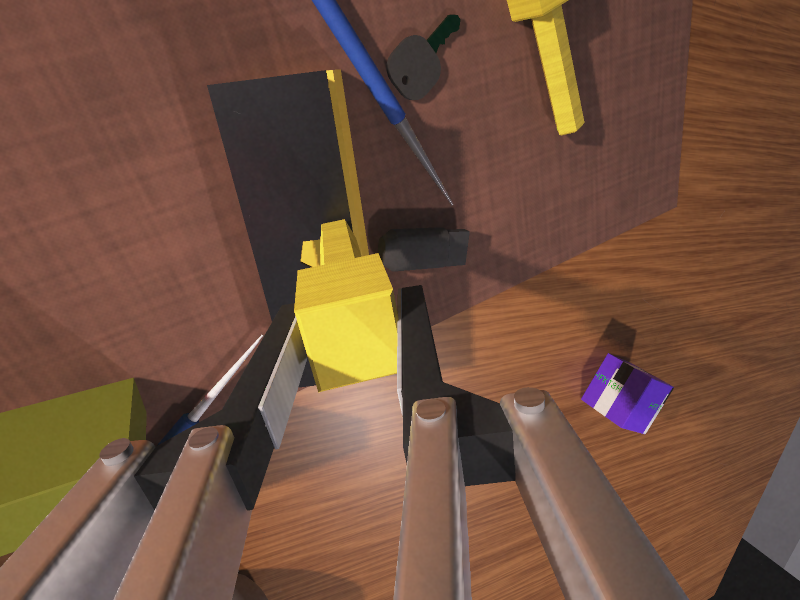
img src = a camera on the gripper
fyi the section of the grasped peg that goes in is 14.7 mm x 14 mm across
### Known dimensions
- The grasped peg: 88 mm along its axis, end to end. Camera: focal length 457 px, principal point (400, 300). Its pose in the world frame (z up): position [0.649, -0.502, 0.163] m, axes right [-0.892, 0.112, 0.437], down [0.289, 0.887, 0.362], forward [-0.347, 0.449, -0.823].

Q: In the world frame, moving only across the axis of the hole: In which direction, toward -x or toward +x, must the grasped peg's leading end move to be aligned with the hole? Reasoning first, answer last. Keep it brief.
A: Move to the right ≈ -5.5 mm, along [-0.84, 0.41, 0.36]
Move further from the camera ≈ 10.9 mm, along [0.38, 0.91, -0.16]
x: -5.5 × -0.84 + 10.9 × 0.38 = 8.8 mm
Answer: +x

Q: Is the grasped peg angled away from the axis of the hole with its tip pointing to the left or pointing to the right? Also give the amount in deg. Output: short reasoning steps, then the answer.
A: Tip at (336, 236)
50 mm back along its center line: (344, 281)
If it were straight, that would be at (324, 289)
The difference has a component of 16.7 px to the right
At about 3.37 px/mm, that's 16.7 / 3.37 = 5.0 mm
Its back end leans asin(5.0 / 50) = 6° that way, so its tip points to the left
Answer: Left, 6 deg

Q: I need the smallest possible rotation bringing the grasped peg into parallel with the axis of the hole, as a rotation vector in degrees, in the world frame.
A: [-2, 7, 1]

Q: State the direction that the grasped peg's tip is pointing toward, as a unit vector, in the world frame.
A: [-0.28, 0.03, -0.96]

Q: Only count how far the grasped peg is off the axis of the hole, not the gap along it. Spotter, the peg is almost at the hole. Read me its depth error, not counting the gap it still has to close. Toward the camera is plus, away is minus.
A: +10.9 mm

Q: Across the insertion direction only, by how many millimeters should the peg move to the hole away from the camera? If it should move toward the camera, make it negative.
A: +10.9 mm

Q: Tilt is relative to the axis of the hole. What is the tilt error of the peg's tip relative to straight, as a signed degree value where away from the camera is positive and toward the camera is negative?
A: +5°
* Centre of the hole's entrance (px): (317, 255)
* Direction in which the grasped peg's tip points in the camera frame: [-0.17, -0.40, 0.90]
